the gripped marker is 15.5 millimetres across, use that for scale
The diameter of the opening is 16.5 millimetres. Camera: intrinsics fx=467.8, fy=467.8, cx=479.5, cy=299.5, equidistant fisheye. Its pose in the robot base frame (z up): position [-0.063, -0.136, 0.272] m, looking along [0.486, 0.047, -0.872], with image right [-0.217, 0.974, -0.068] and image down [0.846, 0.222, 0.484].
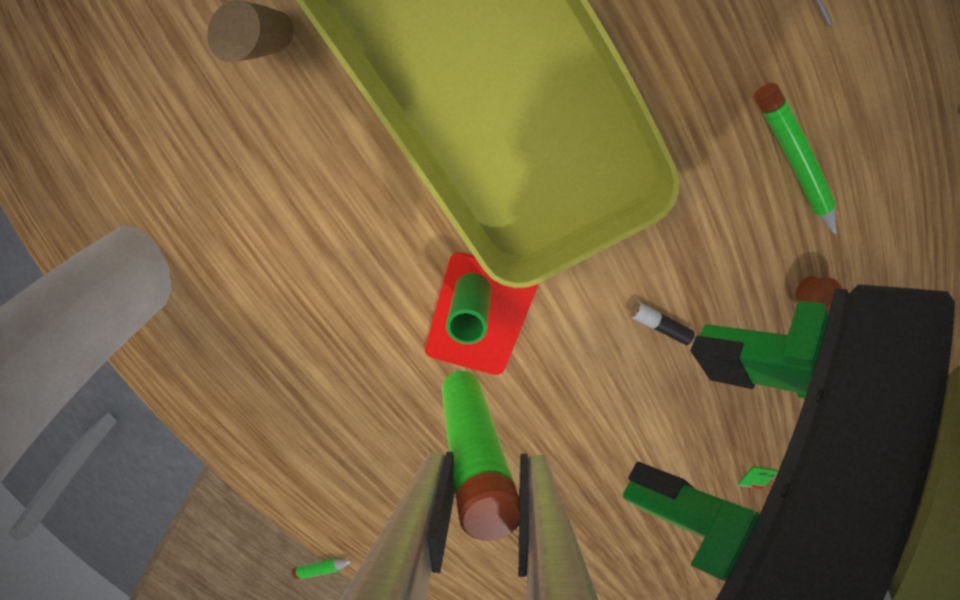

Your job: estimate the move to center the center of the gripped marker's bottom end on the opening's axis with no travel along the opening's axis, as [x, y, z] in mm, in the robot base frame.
[-0.5, 0.7, 0.0]

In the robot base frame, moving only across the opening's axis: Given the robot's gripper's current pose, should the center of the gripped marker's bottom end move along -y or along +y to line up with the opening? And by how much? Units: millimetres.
+y, 0.7 mm

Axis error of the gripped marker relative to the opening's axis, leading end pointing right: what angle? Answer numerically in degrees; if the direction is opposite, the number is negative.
-8

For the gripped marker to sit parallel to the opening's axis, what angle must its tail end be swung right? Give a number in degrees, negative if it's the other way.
-8

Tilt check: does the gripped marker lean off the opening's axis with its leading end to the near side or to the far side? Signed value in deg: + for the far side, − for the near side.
18

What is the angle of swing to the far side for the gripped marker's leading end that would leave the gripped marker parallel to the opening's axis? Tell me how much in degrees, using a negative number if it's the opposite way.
-18

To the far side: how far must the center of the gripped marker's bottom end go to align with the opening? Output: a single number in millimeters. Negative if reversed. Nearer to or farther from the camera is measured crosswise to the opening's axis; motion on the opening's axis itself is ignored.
-0.5

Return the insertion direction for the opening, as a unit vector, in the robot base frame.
[0.00, 0.00, -1.00]

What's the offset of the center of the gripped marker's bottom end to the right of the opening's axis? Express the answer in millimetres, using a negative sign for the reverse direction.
-0.8
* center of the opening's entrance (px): [466, 327]
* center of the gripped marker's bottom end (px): [457, 370]
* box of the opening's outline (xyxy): [449, 313, 483, 341]
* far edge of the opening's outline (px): [464, 341]
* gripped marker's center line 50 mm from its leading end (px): [469, 422]
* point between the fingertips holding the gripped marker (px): [487, 470]
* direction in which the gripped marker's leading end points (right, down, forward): [-0.12, -0.21, 0.97]
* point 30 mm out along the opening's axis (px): [460, 363]
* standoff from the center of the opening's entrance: 34.2 mm
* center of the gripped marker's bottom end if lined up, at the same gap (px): [459, 369]
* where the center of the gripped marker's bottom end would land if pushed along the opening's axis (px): [464, 328]
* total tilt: 20°
